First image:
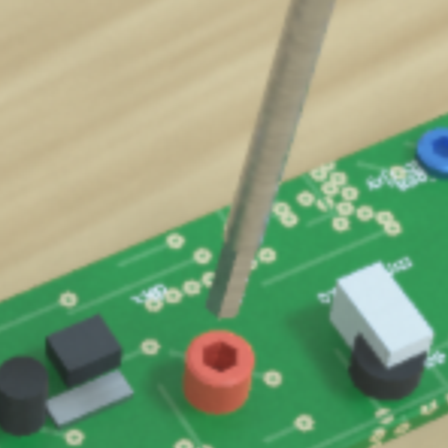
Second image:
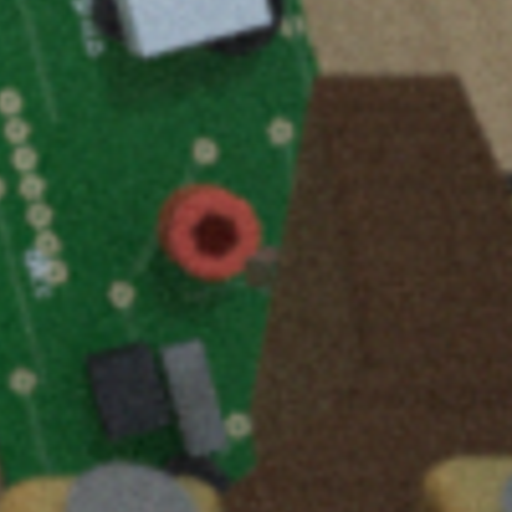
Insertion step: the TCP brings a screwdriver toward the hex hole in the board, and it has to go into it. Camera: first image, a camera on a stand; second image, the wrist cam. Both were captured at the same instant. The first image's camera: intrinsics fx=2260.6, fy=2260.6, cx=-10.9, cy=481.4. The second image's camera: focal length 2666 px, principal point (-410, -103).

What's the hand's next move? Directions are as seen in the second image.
Swing the screwdriver's rear end 6.3° toward the bottom of the picture, pivoting on its tip. Roll it 15.1° anticlockwise, as seen from its rear end. Move the screwdriver 0.0014 m to the left and 0.0012 m toward the top of the picture. Then guide it straight in.
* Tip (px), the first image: (222, 306)
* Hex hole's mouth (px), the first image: (220, 356)
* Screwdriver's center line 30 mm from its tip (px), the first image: (288, 84)
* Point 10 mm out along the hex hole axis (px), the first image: (229, 296)
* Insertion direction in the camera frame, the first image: [0.00, 0.52, 0.85]
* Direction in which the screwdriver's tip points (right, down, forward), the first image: [-0.10, 0.56, 0.82]
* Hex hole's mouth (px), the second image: (215, 236)
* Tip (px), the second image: (265, 271)
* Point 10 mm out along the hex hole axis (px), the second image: (244, 254)
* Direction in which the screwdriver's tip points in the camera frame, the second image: [0.05, 0.11, 0.99]
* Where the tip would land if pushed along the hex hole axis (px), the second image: (233, 251)
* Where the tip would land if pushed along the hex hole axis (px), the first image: (212, 369)
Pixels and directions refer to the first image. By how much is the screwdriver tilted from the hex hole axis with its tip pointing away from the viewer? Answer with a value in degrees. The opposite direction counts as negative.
-3.9
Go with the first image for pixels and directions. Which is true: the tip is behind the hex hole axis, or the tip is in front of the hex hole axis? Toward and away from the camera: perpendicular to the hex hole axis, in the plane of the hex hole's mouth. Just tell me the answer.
In front
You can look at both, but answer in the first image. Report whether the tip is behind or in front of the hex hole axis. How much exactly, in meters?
In front, 0.0017 m
